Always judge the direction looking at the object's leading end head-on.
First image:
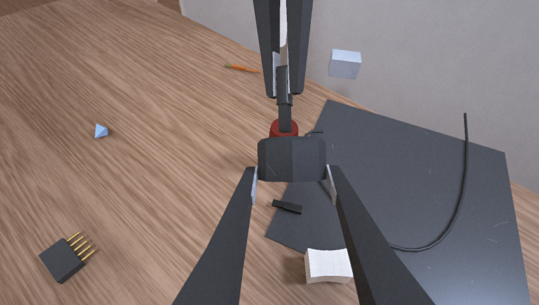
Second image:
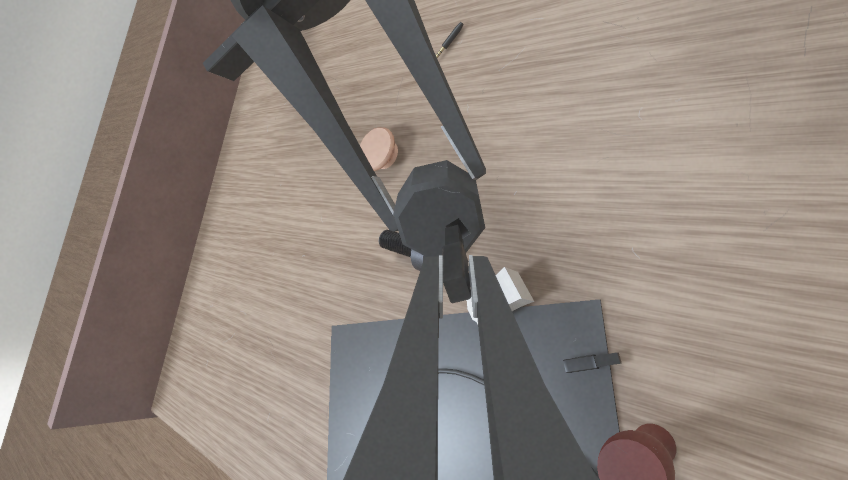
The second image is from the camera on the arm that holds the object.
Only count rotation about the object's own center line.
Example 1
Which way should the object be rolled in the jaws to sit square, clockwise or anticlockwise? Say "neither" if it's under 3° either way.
anticlockwise

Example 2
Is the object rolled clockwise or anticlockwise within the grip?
clockwise
